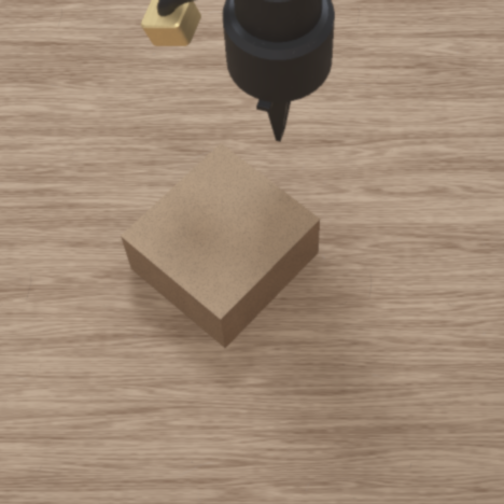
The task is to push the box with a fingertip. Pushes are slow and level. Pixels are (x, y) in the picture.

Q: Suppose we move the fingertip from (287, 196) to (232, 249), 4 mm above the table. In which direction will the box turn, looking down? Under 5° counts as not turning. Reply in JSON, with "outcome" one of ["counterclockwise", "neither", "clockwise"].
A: {"outcome": "neither"}
